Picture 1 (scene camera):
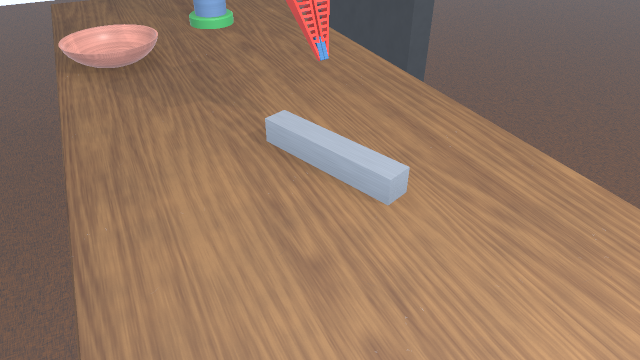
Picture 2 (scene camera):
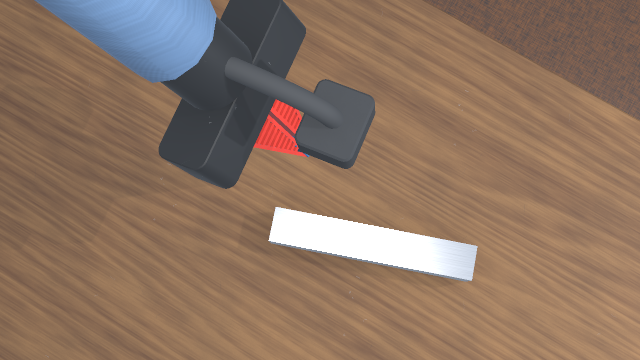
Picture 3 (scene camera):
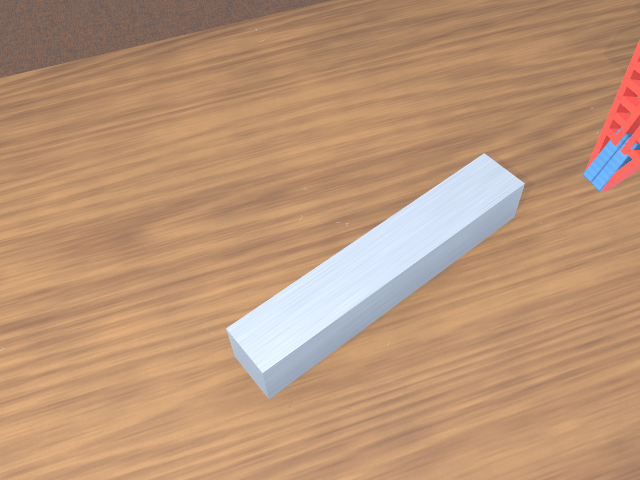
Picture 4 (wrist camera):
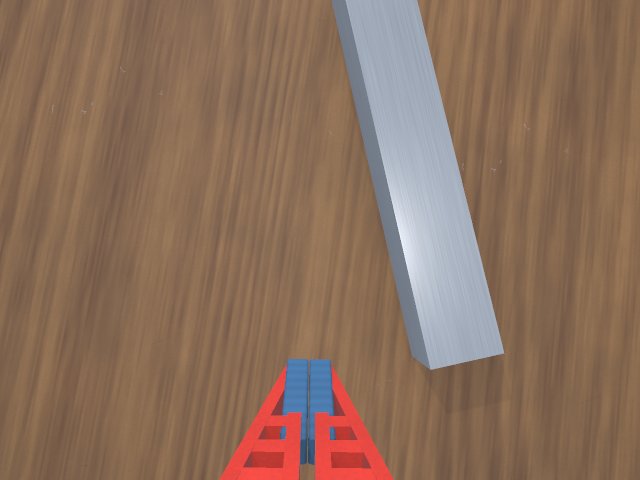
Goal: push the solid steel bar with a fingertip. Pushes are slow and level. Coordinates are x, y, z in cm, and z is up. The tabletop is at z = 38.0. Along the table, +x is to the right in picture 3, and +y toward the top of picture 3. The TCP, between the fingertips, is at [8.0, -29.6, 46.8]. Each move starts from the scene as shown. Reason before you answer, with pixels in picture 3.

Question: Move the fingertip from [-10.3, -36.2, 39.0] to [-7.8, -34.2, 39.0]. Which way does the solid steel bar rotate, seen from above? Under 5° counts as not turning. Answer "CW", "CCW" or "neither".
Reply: Center of mass: [384, 267]
Path: [215, 393] to [266, 357]
The line of the push goes through the center of mass.
That leaves almost no lever to turn it.
Answer: neither

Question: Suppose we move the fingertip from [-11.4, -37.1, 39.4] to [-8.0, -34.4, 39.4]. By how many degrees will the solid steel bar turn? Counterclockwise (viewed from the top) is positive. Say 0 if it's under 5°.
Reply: Center of mass: [384, 267]
Path: [189, 407] to [260, 356]
The line of the push goes through the center of mass.
That leaves almost no lever to turn it.
Answer: 0

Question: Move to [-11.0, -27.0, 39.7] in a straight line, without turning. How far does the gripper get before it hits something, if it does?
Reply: Path of the gripper's tip: [595, 182] to [216, 239]
Height above the table: 8.8 cm to 1.7 cm
Nothing is in the way.
Answer: All the way
